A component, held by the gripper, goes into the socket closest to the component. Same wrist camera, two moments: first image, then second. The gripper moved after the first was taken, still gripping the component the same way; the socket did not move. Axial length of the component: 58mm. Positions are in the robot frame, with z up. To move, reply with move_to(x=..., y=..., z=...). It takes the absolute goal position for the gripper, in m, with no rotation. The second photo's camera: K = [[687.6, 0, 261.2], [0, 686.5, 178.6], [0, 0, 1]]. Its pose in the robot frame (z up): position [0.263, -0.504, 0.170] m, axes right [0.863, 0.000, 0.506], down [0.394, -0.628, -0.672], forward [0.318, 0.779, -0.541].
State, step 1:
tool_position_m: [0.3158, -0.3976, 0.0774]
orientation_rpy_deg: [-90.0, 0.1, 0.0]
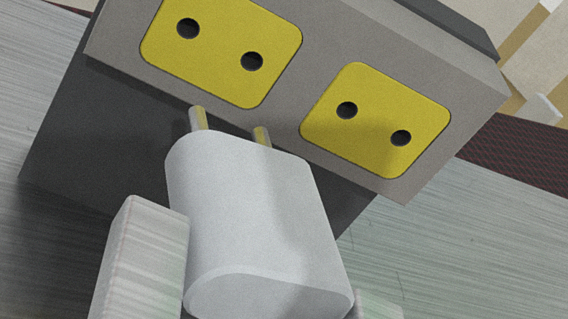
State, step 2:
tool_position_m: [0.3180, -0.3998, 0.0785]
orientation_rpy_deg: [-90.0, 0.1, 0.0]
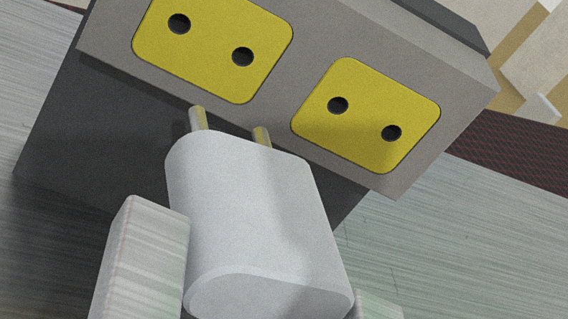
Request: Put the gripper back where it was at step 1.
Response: move_to(x=0.3158, y=-0.3976, z=0.0774)
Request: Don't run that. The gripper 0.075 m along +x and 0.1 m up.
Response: move_to(x=0.3930, y=-0.3998, z=0.1785)
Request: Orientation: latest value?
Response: [-90.0, 0.1, 0.0]
